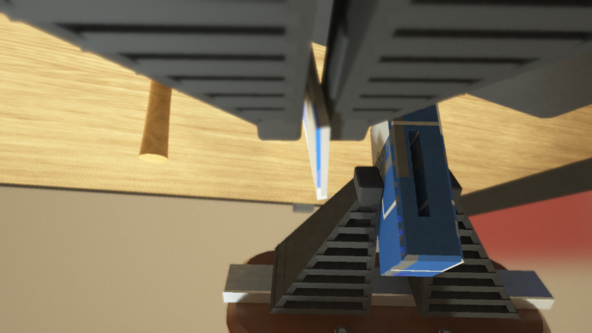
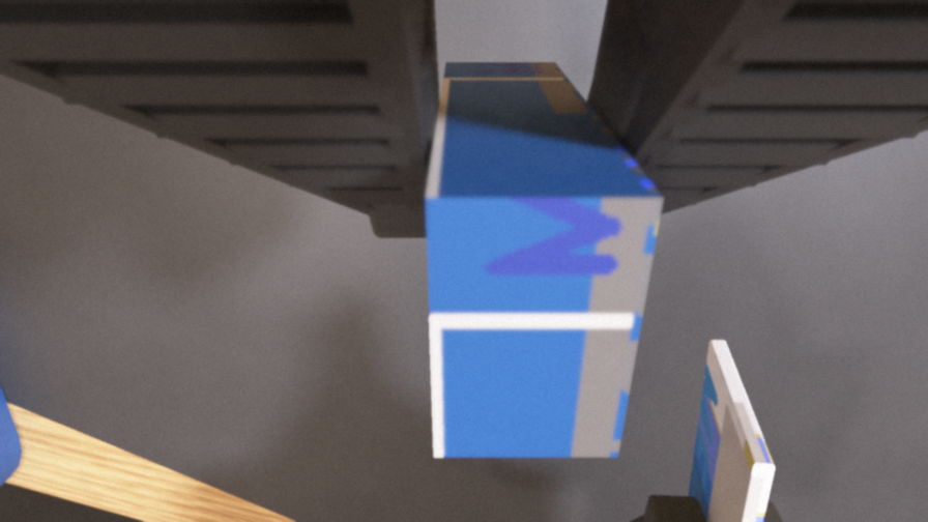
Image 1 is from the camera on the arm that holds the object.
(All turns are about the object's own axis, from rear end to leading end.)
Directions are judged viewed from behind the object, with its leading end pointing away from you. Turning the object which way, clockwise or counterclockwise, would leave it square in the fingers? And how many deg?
Clockwise, 8°
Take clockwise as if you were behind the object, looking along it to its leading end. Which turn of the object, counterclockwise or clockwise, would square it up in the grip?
Clockwise
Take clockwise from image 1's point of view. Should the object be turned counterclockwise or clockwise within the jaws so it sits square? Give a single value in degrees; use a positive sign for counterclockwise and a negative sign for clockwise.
-8
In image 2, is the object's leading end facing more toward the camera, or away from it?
Toward
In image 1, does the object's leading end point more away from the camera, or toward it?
Away
